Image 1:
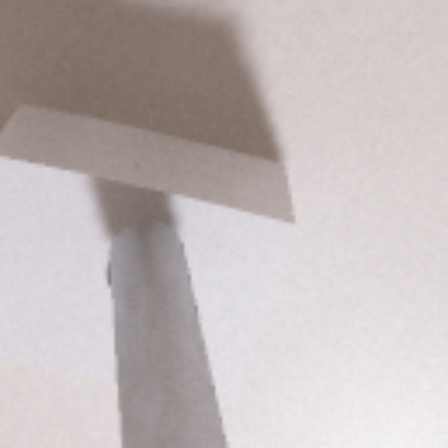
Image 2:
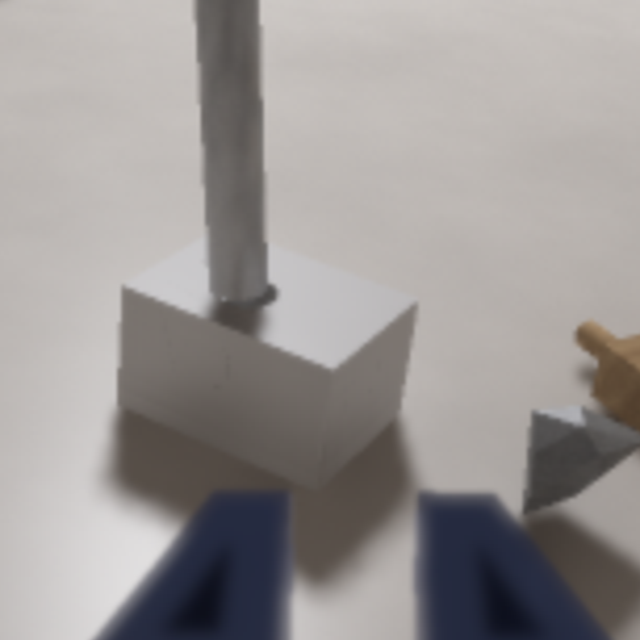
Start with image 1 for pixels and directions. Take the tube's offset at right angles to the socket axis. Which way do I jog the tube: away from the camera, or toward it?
away
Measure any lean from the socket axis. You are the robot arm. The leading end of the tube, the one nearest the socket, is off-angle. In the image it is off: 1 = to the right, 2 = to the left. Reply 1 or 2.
2
